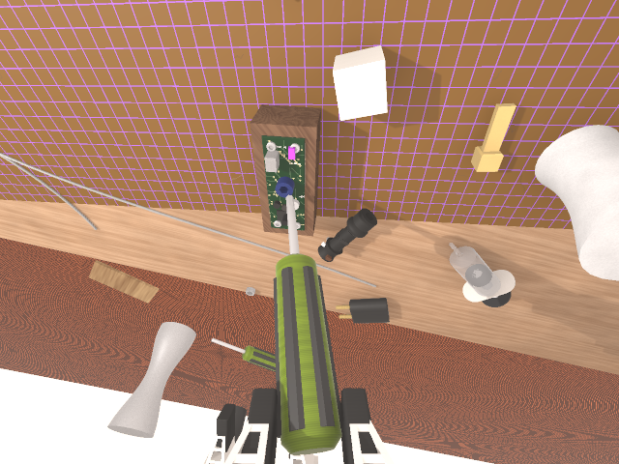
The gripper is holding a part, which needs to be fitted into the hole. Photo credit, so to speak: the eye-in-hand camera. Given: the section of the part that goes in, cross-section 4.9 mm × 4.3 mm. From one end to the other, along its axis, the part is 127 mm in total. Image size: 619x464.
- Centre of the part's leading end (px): (289, 197)
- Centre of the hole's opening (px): (284, 190)
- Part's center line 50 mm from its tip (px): (295, 261)
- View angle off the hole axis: 37 degrees
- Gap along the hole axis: 0.6 mm
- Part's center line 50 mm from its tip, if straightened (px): (273, 257)
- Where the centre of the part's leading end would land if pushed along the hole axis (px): (289, 196)
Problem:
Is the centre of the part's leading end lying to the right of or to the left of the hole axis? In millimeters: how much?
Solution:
Right, 4.6 mm
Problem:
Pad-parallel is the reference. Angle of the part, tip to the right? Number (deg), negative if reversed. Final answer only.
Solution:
-6
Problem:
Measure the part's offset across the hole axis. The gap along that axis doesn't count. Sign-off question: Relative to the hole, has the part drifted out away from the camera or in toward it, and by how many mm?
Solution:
Out away from the camera, 3.5 mm
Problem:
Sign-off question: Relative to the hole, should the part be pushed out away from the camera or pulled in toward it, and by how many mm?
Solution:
In toward the camera, 3.5 mm
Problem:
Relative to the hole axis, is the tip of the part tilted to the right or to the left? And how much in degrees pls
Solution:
Left, 13 degrees
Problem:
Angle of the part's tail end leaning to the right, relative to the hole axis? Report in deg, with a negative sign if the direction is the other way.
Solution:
+13
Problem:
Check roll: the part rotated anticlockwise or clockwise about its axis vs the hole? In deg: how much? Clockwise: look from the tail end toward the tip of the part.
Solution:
Hard to tell from this view: probably between 19 degrees clockwise and 18 degrees anticlockwise. I'd look again from closer, or from another side.
